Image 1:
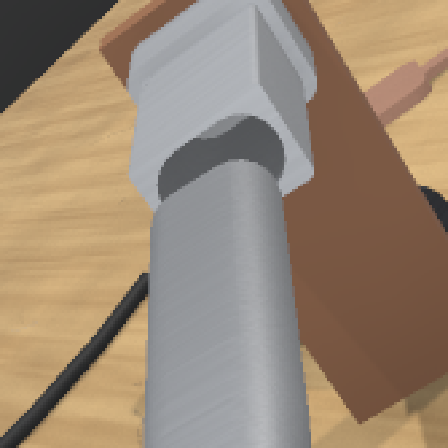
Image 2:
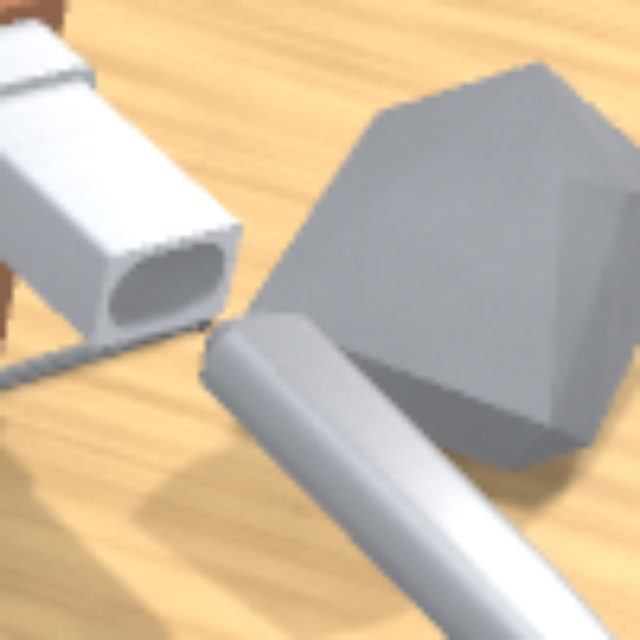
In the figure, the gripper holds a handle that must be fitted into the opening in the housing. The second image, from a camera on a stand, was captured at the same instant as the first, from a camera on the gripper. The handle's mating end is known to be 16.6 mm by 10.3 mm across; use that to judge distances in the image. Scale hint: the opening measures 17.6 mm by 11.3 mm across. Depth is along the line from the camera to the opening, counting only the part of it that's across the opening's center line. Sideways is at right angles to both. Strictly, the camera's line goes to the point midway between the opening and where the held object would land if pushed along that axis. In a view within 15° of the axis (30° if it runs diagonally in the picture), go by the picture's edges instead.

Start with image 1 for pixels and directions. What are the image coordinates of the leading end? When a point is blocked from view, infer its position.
(215,202)
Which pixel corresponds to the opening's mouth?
(221,173)
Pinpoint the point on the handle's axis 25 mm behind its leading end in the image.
(219,298)
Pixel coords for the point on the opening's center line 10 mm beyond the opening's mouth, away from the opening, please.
(220,202)
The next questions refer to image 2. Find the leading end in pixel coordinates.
(237,335)
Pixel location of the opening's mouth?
(167,286)
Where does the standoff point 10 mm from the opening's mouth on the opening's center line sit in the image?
(213,328)
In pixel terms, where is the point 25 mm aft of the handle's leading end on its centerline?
(354,454)
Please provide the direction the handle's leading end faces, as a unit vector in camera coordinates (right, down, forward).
[-0.46, -0.64, 0.61]
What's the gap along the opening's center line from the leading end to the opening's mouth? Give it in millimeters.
14.2 mm
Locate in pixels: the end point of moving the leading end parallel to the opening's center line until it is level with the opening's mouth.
(172,274)
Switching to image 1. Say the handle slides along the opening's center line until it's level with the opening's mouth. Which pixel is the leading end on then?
(216,161)
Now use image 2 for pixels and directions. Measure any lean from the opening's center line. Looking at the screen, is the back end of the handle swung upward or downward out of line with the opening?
downward
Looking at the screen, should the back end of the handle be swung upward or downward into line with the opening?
upward
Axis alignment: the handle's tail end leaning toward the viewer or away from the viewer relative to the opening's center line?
Away
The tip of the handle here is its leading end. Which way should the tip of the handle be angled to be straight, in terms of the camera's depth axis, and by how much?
Away from the camera, 2°
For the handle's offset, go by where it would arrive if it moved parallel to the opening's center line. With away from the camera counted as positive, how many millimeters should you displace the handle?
0.9 mm
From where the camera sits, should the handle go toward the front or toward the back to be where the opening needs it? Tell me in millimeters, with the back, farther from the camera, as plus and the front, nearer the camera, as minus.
+0.9 mm
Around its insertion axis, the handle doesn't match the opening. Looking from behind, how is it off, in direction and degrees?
Clockwise by 2°
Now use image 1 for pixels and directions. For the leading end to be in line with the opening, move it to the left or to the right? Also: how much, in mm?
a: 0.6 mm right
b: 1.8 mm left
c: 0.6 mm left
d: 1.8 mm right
a
